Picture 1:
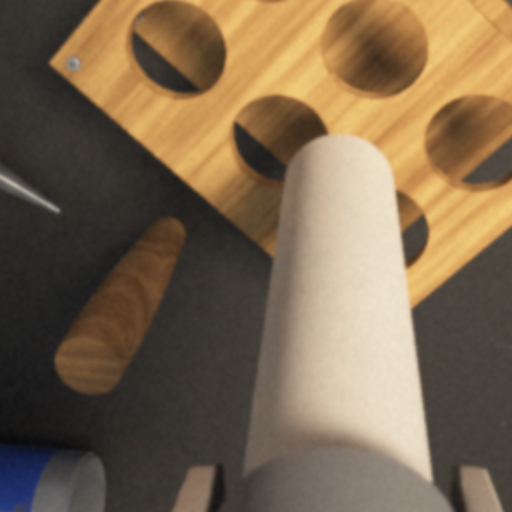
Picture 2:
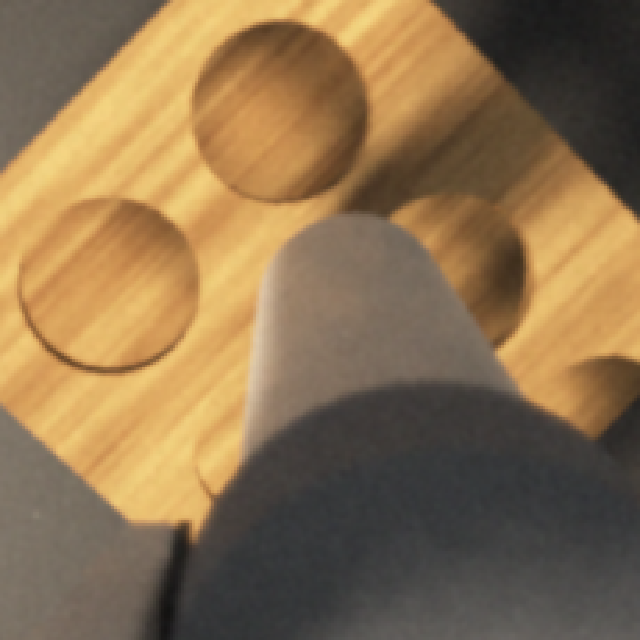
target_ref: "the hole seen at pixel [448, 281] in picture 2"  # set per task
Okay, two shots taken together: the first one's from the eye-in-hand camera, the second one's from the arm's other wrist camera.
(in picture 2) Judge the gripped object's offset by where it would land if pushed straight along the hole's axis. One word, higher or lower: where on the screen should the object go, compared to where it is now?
lower
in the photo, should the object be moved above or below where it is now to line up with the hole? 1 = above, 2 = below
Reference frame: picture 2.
2
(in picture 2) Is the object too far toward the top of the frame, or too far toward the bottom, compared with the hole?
Too far toward the top
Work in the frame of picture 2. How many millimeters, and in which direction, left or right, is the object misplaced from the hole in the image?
19 mm, left
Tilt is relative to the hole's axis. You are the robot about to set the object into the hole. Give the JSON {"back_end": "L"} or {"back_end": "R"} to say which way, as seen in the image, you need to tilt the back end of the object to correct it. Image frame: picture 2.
{"back_end": "R"}
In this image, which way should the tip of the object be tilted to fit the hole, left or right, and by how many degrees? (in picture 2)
Left, 6 degrees
